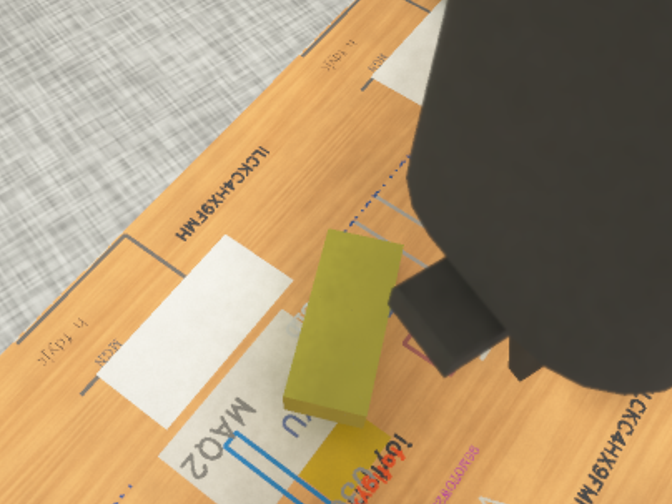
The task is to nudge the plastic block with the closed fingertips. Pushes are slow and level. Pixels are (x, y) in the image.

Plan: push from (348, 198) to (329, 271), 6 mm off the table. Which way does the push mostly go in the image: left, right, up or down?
down

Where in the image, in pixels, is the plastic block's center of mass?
(345, 325)

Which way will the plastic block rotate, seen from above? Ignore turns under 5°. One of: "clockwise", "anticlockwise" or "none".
anticlockwise
